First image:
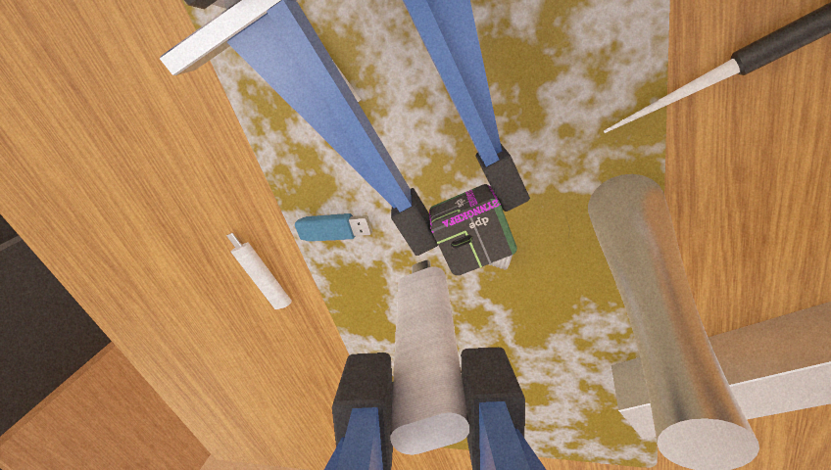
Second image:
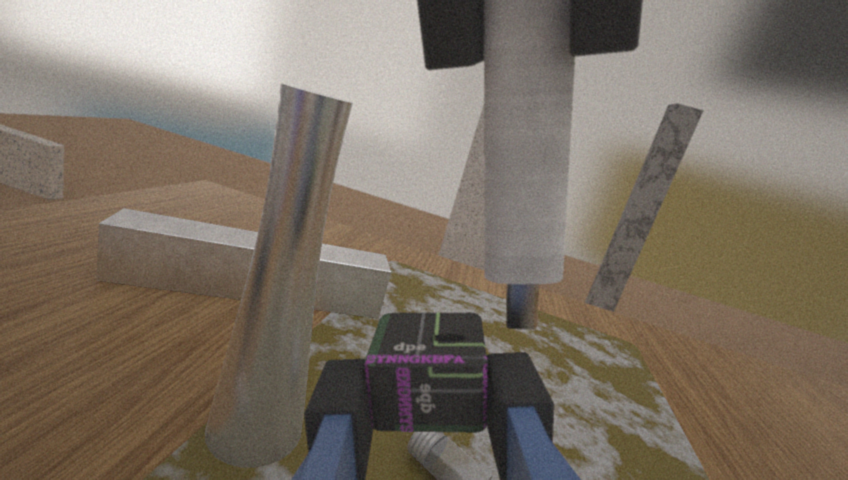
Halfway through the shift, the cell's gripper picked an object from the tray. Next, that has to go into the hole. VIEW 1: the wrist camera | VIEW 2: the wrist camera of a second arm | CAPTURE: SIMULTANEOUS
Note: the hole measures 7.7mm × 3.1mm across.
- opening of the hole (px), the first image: (462, 242)
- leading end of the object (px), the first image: (421, 264)
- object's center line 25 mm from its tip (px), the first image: (423, 305)
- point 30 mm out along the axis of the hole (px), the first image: (474, 289)
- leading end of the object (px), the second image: (521, 326)
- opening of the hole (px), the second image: (447, 336)
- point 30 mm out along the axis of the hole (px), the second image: (443, 202)
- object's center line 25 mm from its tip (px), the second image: (524, 215)
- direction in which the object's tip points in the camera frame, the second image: [0.04, 0.96, 0.28]
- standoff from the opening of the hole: 2 mm
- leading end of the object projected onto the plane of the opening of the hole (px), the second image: (521, 333)
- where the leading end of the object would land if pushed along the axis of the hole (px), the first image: (421, 262)
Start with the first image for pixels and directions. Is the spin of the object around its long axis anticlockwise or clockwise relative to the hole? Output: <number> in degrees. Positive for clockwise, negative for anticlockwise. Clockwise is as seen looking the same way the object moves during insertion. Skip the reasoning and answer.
2.0
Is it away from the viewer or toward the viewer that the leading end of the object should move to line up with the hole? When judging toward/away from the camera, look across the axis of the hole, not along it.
toward
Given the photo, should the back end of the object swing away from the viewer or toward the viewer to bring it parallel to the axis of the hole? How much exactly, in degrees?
0.0°
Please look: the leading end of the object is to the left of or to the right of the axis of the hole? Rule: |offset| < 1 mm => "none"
left
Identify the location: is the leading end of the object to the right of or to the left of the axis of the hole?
left
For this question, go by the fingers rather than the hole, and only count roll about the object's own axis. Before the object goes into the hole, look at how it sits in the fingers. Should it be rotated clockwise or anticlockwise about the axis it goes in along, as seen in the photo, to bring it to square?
It should be rotated clockwise.
